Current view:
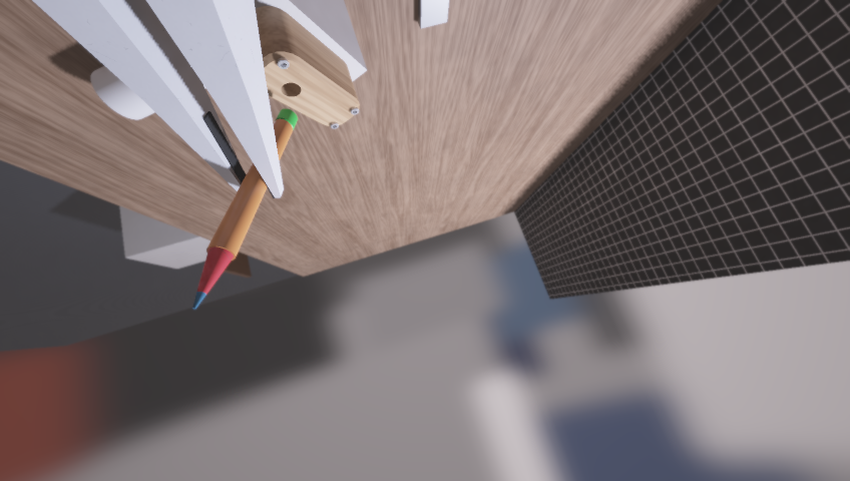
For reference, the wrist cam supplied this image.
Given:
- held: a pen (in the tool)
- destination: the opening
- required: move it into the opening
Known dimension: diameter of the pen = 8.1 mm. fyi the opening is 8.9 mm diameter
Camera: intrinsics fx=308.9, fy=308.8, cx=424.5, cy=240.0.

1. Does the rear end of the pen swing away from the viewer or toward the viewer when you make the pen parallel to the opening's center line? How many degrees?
away, 22 deg

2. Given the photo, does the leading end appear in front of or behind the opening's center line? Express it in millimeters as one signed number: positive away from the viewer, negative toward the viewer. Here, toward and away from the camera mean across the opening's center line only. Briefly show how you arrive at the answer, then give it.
Leading end at x=289, y=115, opening at x=291, y=89
Gap along the axis ≈ 9.5 mm
Pushed straight in, it lands at x=284, y=99
Its miss has a component of 8.6 px away from the viewer
Scale that way ≈ 1.58 px/mm
Offset = 8.6 / 1.58 = 5.4 mm
Final answer: 5.4

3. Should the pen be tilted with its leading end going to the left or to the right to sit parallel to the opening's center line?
left

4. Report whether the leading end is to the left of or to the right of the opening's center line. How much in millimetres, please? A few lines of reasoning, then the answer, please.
Leading end at x=289, y=115, opening at x=291, y=89
Gap along the axis ≈ 9.5 mm
Pushed straight in, it lands at x=284, y=99
Its miss has a component of 8.7 px to the left
Scale that way ≈ 2.22 px/mm
Offset = 8.7 / 2.22 = 3.9 mm
Final answer: left, 3.9 mm

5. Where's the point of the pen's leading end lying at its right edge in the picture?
x=295, y=115

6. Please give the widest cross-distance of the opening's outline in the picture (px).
20 px

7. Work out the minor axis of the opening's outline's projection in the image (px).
14 px

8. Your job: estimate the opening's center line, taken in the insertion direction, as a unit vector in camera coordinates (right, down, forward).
[-0.31, -0.93, 0.22]

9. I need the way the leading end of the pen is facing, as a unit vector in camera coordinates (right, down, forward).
[-0.01, -0.79, 0.62]

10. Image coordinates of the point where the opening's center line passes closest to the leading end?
x=295, y=106

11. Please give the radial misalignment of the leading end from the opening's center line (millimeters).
6.7 mm
